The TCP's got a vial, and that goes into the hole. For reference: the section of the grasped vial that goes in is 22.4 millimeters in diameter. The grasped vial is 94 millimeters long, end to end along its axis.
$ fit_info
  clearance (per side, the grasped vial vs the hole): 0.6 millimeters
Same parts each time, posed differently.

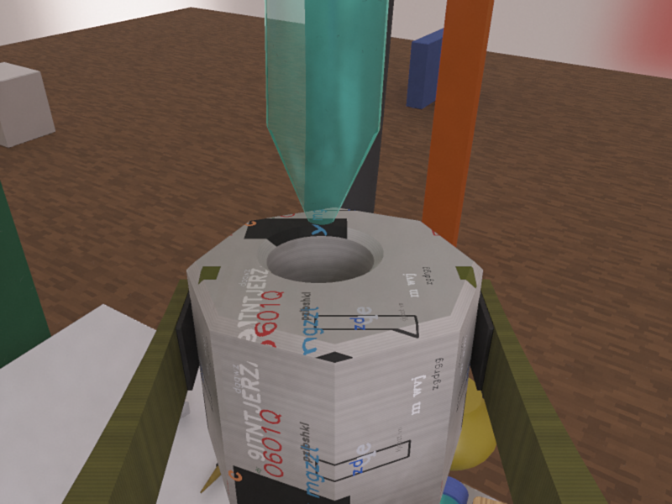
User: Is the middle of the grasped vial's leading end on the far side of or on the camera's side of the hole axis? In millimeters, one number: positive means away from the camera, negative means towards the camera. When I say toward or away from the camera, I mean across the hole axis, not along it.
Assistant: 0.5
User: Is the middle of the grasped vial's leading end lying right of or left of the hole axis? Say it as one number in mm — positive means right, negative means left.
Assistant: 0.2

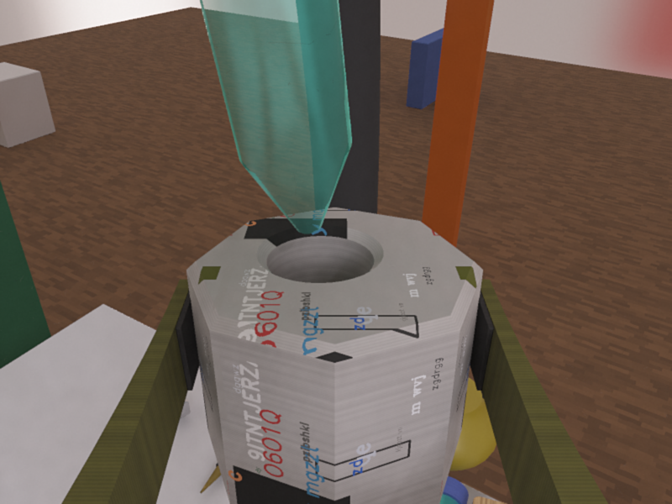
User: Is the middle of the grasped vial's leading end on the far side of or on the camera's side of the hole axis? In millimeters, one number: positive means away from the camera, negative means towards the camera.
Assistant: 2.9
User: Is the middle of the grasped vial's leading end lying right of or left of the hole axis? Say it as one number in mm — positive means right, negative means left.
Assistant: -2.4

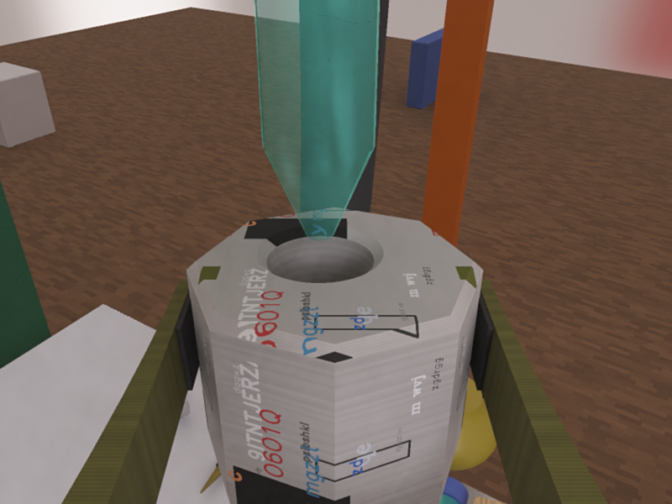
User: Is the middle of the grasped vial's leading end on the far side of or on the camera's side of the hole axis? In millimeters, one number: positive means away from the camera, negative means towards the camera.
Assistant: 0.0
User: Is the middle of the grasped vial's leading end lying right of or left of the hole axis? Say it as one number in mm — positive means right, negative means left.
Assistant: 0.0

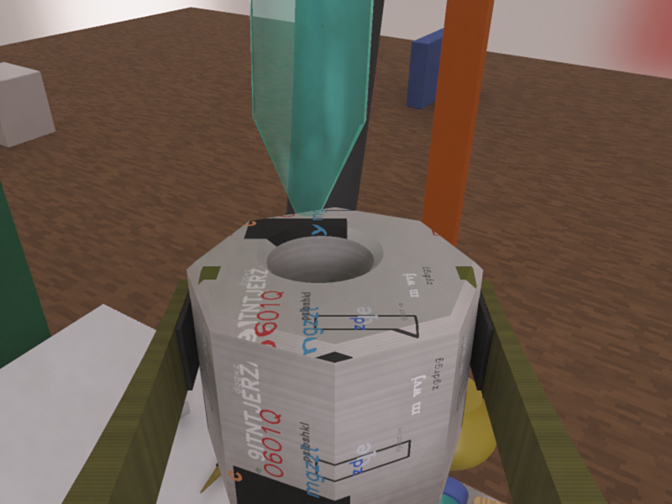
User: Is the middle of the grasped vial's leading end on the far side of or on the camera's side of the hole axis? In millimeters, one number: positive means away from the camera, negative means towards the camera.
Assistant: 1.4
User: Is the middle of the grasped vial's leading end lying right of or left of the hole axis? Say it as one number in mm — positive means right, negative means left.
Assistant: -2.5

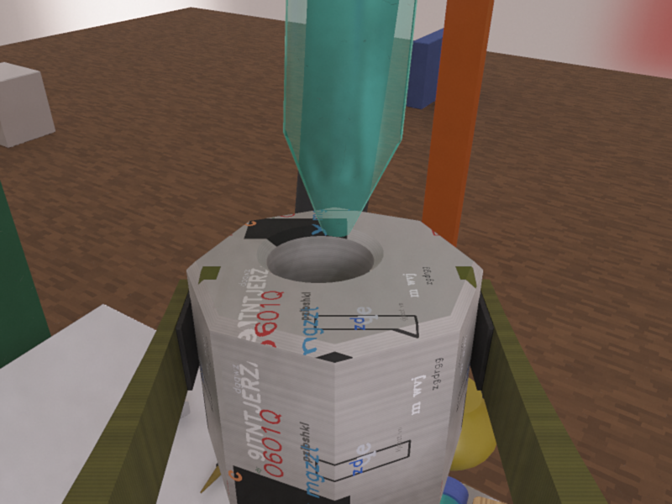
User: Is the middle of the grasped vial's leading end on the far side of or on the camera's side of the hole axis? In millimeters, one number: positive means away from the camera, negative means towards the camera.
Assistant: -5.6
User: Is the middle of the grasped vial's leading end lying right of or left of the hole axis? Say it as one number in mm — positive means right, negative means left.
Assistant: 3.4

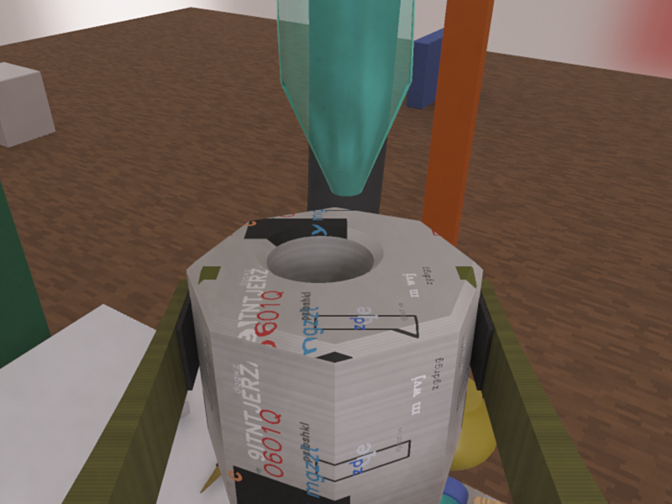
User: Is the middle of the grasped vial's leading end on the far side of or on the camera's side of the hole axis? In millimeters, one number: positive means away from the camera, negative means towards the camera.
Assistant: -11.0
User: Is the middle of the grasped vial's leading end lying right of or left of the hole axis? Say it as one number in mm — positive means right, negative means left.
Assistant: 5.4
